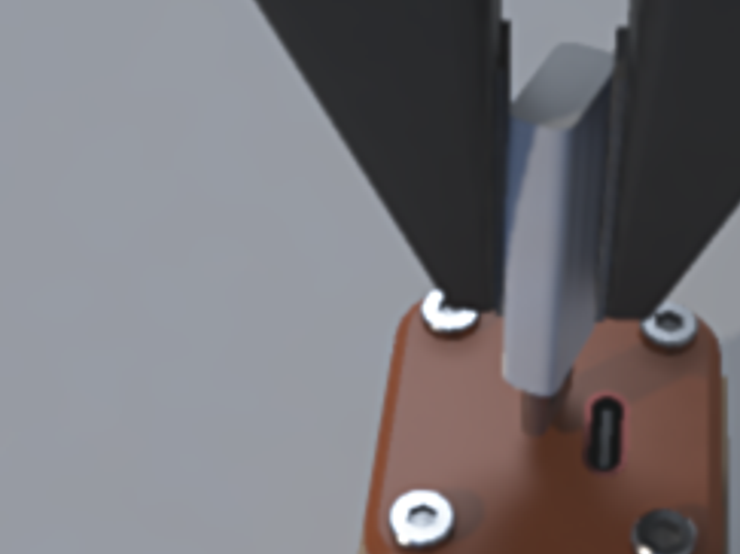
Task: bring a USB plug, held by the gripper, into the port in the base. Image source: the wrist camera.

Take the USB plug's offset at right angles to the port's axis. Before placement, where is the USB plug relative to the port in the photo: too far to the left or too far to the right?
It's too far to the left.
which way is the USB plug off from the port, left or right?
left
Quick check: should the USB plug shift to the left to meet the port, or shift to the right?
It should shift to the right.
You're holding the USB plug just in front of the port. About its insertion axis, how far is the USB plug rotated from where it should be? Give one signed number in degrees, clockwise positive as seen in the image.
+20°
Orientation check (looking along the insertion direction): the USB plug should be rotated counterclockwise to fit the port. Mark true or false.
True
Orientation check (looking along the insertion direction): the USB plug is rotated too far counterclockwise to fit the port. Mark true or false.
False
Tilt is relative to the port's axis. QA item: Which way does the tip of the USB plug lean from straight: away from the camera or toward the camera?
The tip leans 4° toward the camera.
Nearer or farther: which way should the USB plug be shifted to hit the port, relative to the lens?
Nearer
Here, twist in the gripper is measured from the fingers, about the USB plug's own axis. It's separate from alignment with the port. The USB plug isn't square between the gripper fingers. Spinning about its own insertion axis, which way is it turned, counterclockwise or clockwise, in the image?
clockwise
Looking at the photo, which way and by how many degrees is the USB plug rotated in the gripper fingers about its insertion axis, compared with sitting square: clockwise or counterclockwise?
clockwise, 21°
